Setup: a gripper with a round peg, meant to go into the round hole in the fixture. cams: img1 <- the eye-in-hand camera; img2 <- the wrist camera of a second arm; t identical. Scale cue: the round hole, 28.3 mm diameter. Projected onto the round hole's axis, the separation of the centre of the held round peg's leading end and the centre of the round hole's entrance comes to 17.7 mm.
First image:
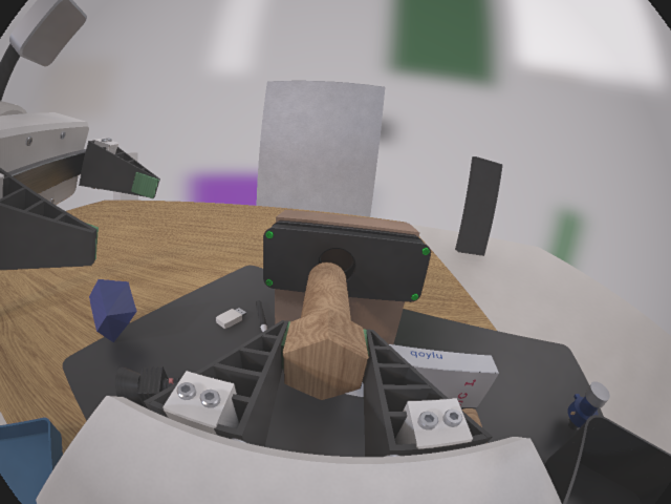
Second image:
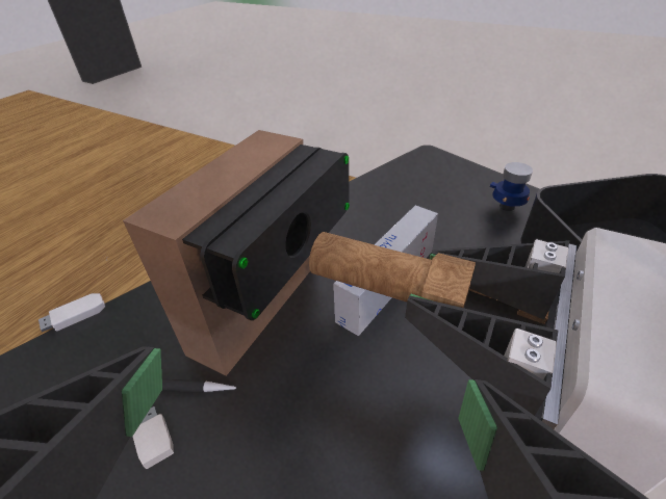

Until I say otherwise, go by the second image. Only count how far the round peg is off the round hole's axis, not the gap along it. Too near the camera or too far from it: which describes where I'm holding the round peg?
Too near the camera.
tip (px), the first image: (327, 280)
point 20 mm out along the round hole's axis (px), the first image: (335, 277)
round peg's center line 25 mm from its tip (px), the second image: (357, 263)
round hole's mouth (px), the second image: (298, 235)
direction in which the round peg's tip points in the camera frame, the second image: [-0.91, -0.25, 0.34]
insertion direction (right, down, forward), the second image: [-0.89, -0.28, 0.37]
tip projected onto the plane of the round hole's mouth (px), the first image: (328, 270)
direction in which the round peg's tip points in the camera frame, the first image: [-0.03, -0.34, 0.94]
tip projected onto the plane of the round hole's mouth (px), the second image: (294, 244)

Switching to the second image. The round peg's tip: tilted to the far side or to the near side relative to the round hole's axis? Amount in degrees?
2 degrees to the near side

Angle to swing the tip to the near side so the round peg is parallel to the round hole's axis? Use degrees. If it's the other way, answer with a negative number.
-2

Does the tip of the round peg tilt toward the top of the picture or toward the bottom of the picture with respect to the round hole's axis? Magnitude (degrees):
2 degrees down

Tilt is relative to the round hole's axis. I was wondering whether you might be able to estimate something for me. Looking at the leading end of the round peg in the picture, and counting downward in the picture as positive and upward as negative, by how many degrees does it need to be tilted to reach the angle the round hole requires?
-2°
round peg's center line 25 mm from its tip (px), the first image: (326, 297)
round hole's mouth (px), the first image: (336, 266)
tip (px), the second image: (319, 252)
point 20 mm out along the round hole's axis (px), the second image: (326, 243)

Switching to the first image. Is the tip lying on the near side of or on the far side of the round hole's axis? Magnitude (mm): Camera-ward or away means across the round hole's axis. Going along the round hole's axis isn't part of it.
3.9 mm to the far side
